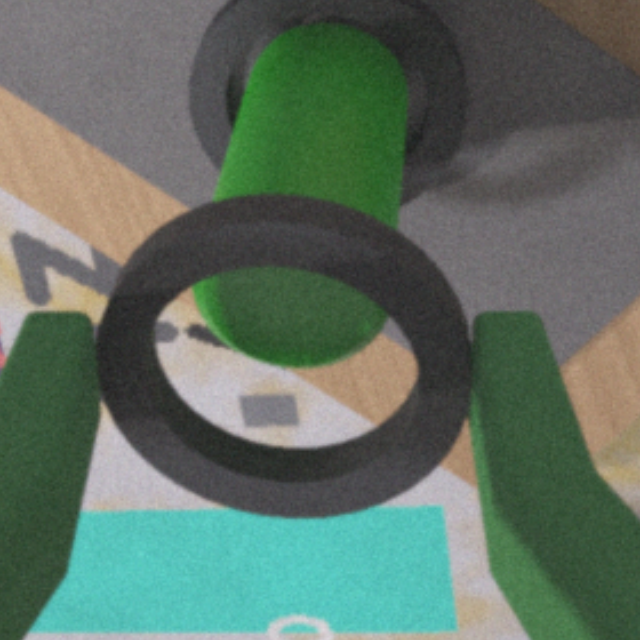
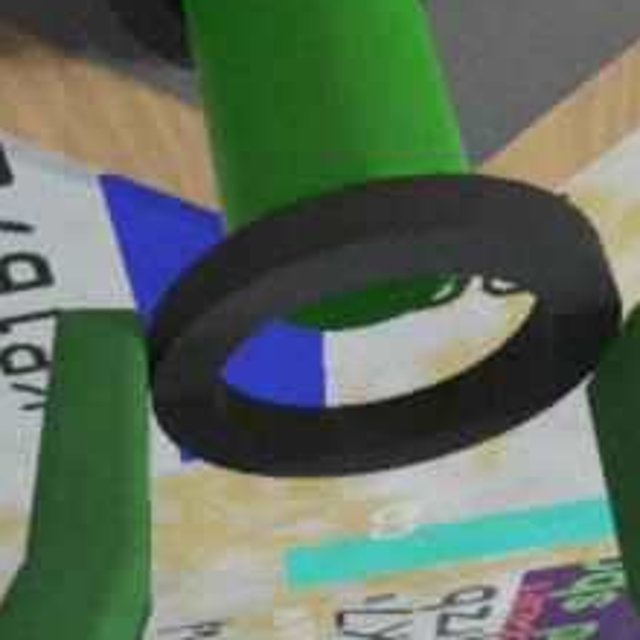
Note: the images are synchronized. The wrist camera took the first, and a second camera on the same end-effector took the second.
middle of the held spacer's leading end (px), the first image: (286, 345)
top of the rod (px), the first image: (289, 300)
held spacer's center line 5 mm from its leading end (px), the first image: (281, 375)
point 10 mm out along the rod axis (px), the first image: (278, 357)
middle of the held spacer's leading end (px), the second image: (370, 323)
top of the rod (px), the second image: (360, 272)
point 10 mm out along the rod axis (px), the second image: (381, 361)
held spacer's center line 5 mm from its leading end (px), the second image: (380, 369)
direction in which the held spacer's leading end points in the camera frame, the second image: [-0.12, -0.90, 0.43]
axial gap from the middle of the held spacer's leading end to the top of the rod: 6.6 mm
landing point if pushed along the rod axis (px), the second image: (356, 265)
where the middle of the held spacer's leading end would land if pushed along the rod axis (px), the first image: (293, 308)
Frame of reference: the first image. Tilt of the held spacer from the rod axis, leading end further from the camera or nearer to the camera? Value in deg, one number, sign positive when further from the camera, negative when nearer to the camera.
0
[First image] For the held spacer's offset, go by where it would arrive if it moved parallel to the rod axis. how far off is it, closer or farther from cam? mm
farther, 1.1 mm
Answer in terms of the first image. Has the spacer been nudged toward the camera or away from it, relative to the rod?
Away from it
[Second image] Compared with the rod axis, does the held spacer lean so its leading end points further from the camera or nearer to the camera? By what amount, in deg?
0°
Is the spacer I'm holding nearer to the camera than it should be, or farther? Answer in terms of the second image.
It's nearer than it should be.
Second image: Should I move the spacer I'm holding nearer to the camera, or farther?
I should move it farther.
